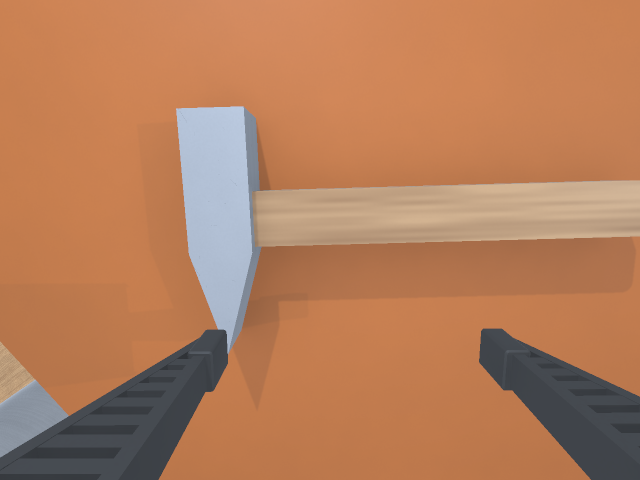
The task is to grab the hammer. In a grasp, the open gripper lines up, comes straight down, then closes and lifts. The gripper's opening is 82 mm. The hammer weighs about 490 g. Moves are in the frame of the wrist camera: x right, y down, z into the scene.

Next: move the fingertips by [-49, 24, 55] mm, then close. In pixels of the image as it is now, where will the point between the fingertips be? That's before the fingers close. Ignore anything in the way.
[240, 362]

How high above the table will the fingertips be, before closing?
13 mm

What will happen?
The fingers miss it, and close on air.
